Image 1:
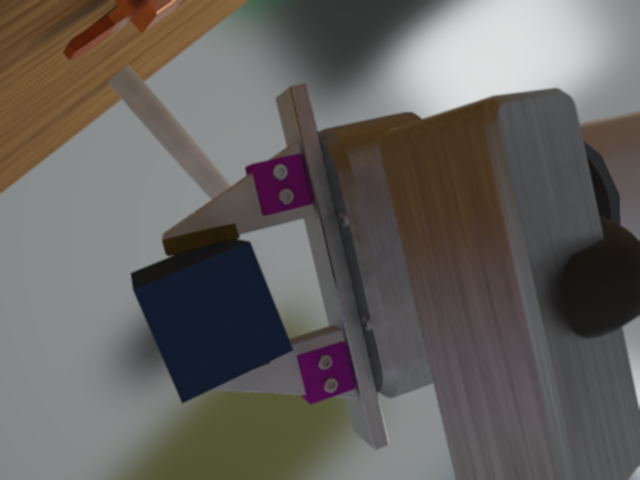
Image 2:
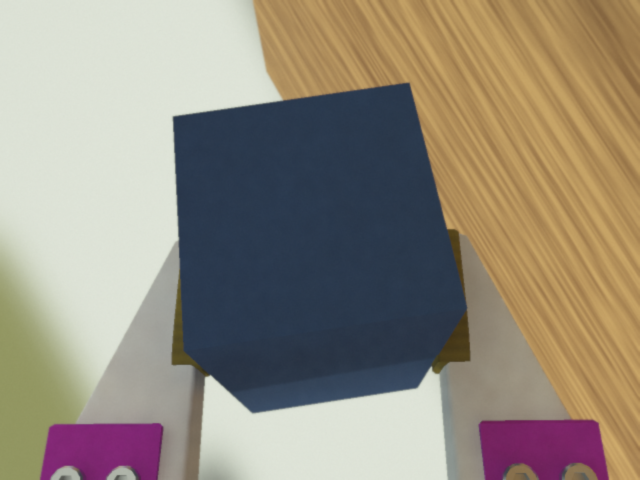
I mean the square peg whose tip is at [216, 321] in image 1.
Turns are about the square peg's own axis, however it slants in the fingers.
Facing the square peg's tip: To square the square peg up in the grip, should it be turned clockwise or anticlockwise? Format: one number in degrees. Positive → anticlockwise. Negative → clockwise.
-8
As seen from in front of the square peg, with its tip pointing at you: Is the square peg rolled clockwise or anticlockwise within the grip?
Anticlockwise
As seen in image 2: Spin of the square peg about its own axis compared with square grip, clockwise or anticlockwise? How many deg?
8° anticlockwise
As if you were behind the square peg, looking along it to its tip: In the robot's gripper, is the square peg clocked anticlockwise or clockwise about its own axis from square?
Clockwise
